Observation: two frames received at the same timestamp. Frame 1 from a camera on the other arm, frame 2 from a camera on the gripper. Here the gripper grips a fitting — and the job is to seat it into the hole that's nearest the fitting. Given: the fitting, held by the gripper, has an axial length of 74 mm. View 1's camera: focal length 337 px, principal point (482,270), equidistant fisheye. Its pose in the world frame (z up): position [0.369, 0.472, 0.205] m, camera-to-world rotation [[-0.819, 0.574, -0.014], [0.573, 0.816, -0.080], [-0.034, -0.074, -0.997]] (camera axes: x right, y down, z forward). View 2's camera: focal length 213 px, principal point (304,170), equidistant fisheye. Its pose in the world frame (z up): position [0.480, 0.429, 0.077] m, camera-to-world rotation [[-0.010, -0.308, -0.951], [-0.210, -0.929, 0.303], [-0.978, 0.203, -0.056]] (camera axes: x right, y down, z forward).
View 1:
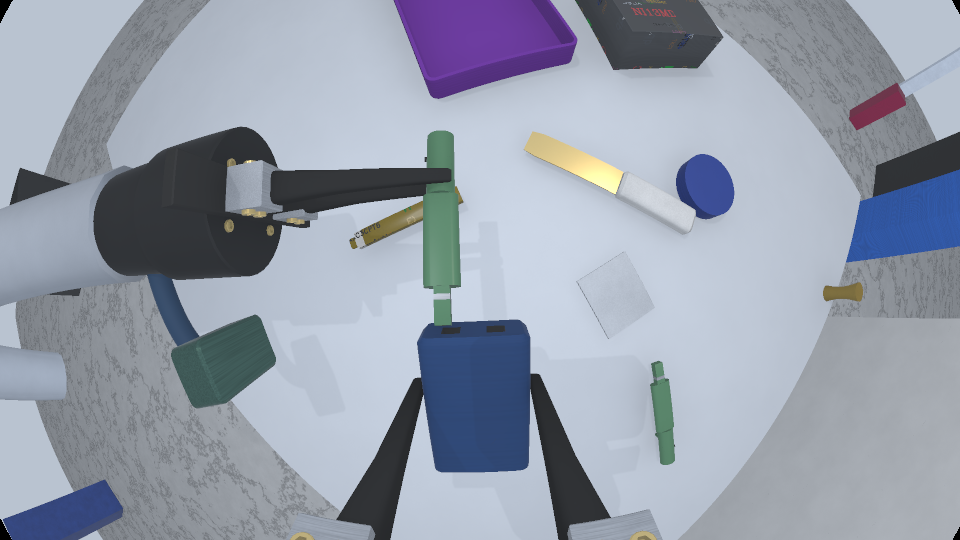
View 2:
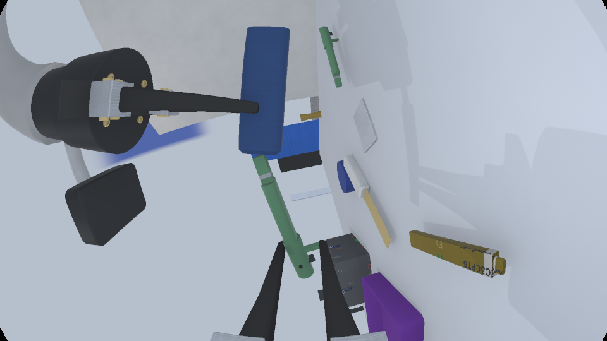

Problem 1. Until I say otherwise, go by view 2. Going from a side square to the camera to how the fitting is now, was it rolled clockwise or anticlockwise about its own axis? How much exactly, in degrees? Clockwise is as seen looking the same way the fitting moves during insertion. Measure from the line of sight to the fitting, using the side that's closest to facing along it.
Can't tell exactly from this view: probably between 14 deg clockwise and 26 deg anticlockwise. A closer look or another angle would help.
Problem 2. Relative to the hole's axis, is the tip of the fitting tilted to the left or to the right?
Left
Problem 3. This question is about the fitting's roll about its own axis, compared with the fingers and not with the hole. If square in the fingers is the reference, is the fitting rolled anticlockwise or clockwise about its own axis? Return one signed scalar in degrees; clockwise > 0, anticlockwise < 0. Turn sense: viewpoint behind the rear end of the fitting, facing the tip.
3
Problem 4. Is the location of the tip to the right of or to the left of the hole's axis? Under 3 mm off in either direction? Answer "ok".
ok
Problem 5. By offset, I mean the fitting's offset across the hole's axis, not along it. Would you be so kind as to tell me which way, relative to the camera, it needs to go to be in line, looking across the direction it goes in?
Away from the camera
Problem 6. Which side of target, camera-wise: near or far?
Near.
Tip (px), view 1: (443,325)
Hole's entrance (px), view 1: (451,330)
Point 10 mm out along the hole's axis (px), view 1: (448,302)
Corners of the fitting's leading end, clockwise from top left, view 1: (434,325), (451,324), (452,325), (436,326)
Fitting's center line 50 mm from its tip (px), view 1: (440,189)
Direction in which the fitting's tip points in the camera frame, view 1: [0.05, 0.98, -0.20]
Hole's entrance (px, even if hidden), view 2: (259,151)
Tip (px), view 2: (258,155)
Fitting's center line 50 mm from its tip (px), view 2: (292,242)
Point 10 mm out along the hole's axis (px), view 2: (258,171)
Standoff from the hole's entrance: 1.9 mm
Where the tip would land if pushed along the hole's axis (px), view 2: (258,151)
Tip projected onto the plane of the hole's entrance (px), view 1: (443,330)
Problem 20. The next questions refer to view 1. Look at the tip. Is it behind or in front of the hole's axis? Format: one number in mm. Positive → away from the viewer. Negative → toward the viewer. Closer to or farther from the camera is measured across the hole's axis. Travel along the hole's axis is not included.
0.4
